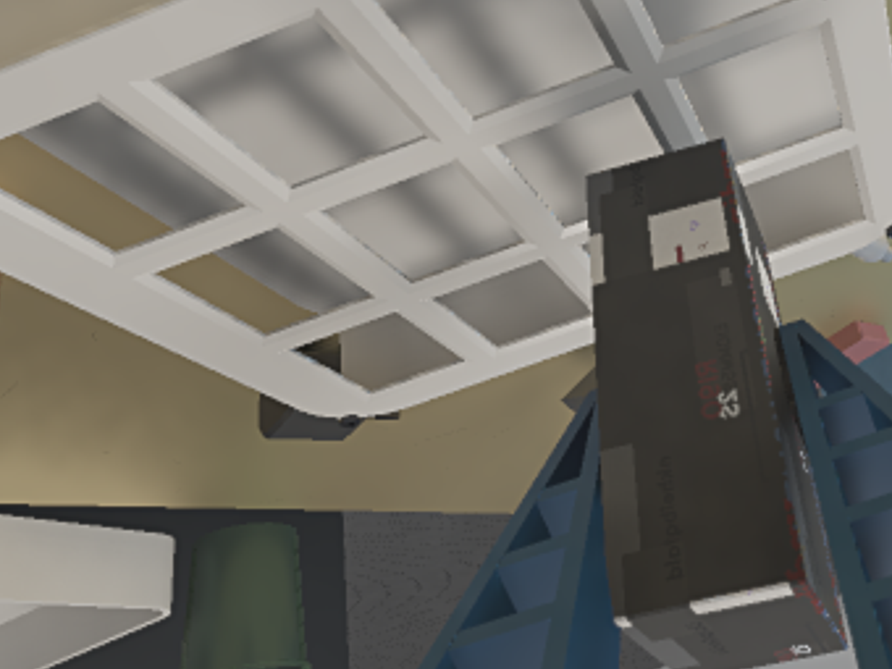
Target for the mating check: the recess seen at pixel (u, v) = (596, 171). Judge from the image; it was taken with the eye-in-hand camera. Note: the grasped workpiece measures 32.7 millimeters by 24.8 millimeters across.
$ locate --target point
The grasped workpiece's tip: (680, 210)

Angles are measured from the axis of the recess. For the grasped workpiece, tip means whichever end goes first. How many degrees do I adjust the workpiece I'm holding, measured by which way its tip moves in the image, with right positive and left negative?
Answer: -6.7°
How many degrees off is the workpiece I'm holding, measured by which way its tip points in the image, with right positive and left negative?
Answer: 6.7°
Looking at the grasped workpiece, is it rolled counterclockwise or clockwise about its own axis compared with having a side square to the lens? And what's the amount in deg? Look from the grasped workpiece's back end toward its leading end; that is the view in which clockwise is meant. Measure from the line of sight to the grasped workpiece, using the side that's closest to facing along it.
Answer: Counterclockwise, 11.5°
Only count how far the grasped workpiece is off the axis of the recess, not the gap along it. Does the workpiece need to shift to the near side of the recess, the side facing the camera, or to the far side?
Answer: far
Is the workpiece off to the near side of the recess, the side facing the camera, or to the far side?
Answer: near
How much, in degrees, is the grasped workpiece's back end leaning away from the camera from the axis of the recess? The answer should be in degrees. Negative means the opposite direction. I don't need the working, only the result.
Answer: -8.2
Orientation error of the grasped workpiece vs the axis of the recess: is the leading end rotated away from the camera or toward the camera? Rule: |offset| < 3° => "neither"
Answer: Away
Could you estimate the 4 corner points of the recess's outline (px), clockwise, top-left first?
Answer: (495, 150), (632, 98), (683, 189), (565, 232)
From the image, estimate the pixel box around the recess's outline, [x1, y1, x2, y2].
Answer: [495, 98, 683, 232]
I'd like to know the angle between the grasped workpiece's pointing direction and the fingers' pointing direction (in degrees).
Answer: 33.6°
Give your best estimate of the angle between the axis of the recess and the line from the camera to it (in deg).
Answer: 56.1°
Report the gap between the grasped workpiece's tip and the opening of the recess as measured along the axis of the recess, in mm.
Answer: 15 mm
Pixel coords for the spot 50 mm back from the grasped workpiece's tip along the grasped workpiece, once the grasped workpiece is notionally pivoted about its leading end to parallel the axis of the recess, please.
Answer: (757, 480)
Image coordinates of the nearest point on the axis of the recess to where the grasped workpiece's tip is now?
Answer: (610, 235)
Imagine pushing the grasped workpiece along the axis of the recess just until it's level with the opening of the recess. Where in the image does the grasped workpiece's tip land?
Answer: (662, 146)
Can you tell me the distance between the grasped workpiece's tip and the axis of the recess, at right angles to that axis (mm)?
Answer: 14 mm
